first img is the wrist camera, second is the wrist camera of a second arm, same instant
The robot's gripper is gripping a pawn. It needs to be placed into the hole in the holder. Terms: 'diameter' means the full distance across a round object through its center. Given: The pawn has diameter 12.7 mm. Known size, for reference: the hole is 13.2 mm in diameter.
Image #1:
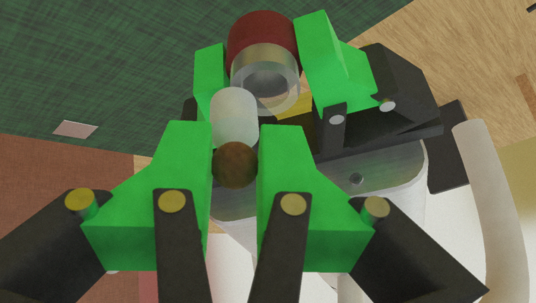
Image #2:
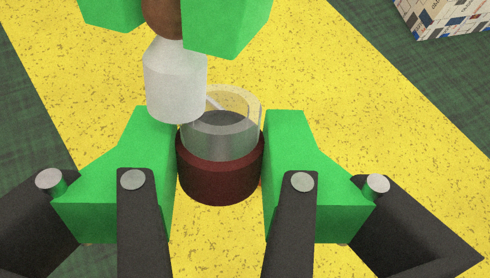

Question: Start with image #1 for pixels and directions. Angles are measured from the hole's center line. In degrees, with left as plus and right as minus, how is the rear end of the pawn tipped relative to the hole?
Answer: -3°
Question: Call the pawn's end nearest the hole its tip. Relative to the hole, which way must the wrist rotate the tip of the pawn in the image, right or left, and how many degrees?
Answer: Right, 3 degrees
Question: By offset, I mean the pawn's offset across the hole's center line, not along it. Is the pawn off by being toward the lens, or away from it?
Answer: Away from the lens, 4.6 mm.
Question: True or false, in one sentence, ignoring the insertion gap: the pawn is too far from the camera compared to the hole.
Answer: True, it is too far from the camera.
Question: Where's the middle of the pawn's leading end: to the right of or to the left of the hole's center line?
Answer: left
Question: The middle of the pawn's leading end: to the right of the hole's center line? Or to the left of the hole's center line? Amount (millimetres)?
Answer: 8.6 mm left
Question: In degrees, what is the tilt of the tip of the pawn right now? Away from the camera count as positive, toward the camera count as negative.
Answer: +2°
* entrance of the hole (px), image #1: [265, 90]
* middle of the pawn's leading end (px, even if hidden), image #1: [233, 104]
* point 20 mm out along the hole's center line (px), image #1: [267, 145]
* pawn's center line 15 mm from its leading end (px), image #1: [234, 143]
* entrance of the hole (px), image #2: [220, 107]
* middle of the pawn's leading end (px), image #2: [176, 107]
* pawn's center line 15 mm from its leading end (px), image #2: [175, 44]
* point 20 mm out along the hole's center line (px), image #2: [221, 21]
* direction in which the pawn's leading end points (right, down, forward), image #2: [-0.11, 0.74, 0.66]
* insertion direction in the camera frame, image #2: [-0.06, 0.74, 0.67]
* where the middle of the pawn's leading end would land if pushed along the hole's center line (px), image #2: [176, 109]
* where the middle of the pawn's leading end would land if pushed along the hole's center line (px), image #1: [233, 103]
